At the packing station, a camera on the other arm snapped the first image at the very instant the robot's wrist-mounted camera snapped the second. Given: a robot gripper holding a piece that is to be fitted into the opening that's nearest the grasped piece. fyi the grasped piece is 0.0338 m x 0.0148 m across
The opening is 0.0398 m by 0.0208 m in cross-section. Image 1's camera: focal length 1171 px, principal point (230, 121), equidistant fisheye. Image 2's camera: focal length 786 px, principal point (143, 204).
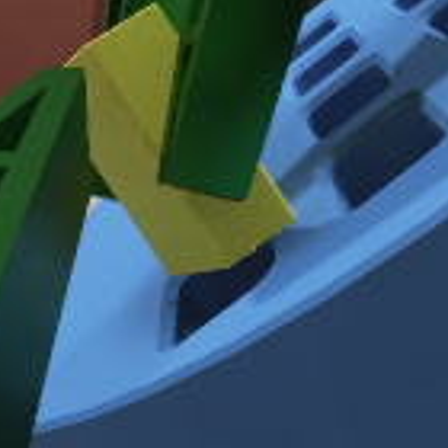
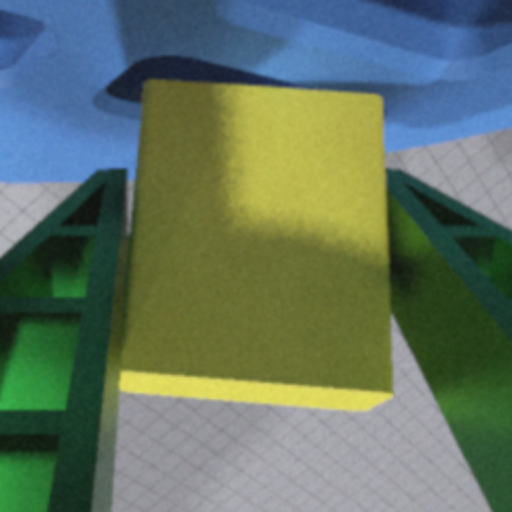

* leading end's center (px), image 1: (229, 249)
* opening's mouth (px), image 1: (215, 274)
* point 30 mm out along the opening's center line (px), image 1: (103, 141)
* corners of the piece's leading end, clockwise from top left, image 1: (167, 277), (228, 232), (299, 216), (229, 268)
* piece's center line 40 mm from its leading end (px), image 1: (100, 54)
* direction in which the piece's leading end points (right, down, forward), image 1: [0.55, 0.84, 0.05]
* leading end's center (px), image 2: (257, 111)
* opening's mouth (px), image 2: (240, 109)
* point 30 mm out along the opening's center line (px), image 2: (241, 303)
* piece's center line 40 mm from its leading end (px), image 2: (248, 382)
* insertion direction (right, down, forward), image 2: [0.03, -0.97, 0.25]
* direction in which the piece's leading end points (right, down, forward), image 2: [0.08, -0.92, 0.38]
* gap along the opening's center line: 2.0 mm
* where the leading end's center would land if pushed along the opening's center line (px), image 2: (256, 99)
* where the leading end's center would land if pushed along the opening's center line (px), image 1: (236, 257)

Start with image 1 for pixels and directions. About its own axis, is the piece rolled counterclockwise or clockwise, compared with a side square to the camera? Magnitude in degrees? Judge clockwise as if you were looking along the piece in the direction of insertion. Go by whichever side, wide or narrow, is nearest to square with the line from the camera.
counterclockwise, 18°

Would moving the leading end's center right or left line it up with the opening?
left

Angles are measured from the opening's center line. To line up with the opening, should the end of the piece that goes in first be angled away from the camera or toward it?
away

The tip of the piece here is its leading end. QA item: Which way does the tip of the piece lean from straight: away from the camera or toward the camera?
The tip leans 5° toward the camera.

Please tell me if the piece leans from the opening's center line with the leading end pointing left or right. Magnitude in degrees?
left, 7°

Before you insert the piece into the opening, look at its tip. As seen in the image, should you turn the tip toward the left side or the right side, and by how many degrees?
The right side, 7 degrees

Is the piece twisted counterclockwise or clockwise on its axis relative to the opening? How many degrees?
counterclockwise, 27°
